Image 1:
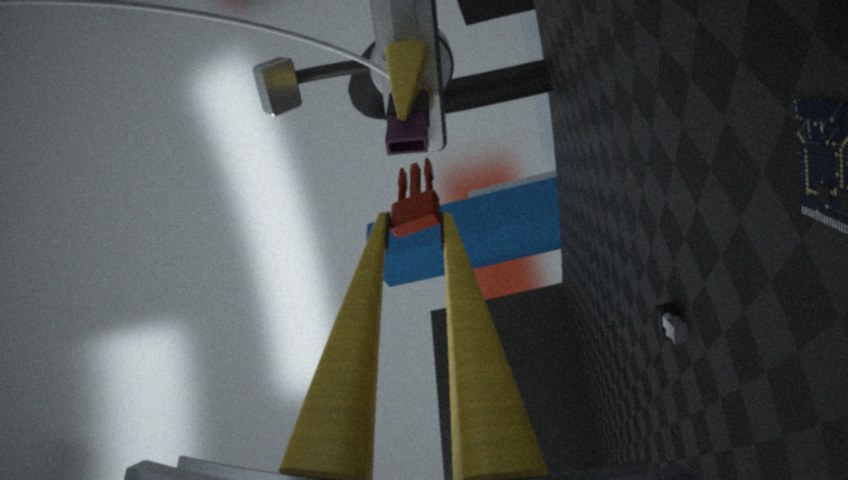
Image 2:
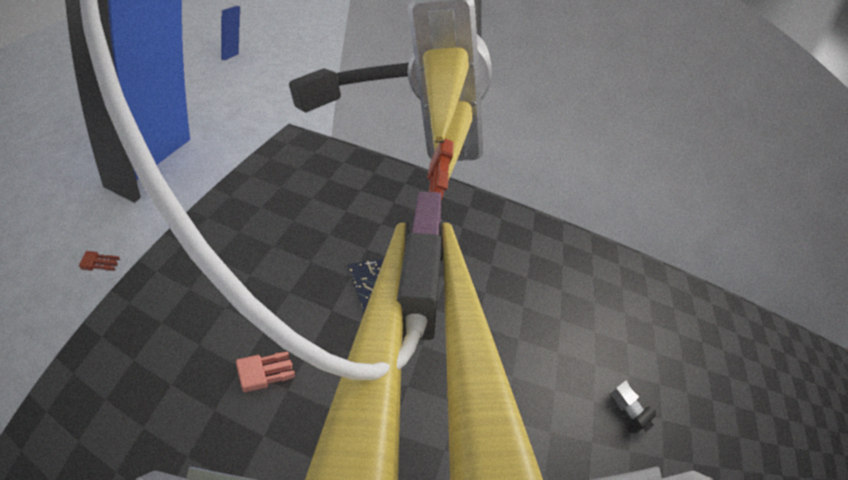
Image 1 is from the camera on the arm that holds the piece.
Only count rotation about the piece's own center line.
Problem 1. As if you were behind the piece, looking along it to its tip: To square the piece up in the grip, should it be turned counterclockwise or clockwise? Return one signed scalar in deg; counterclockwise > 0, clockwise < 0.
-27
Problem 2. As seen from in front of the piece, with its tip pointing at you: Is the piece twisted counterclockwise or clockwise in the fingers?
Clockwise
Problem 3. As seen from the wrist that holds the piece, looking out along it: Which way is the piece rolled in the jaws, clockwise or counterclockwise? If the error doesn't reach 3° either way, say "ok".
Counterclockwise
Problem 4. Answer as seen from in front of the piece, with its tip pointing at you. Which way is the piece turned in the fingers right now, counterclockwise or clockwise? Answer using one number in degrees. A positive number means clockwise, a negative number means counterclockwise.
27
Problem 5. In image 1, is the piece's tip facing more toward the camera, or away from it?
Away
